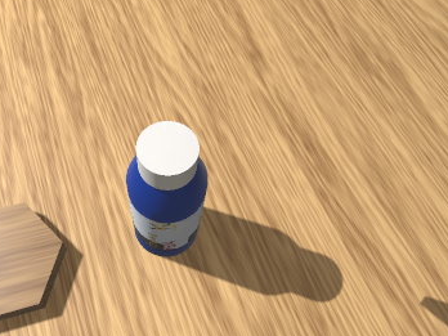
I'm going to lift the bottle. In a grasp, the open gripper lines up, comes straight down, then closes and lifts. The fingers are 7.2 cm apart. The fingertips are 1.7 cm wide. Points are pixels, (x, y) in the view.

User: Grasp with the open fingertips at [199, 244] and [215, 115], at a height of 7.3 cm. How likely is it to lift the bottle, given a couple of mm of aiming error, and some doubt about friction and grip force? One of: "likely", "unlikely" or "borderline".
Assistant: unlikely
